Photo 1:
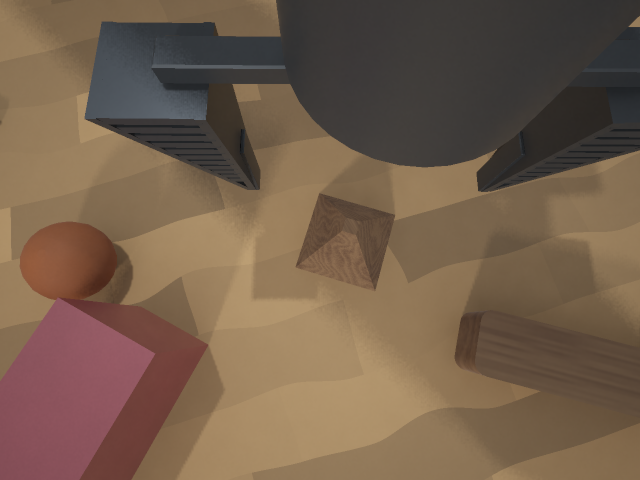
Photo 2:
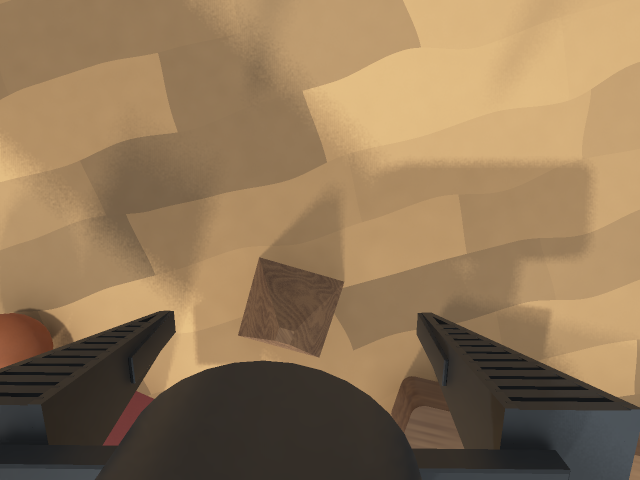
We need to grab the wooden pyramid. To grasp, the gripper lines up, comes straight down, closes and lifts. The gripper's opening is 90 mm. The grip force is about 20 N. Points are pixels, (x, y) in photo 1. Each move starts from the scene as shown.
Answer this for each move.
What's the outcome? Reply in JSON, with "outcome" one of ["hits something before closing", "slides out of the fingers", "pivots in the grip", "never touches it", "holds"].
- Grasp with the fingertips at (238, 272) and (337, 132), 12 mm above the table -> {"outcome": "never touches it"}
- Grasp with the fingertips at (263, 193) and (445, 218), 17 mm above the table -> {"outcome": "slides out of the fingers"}
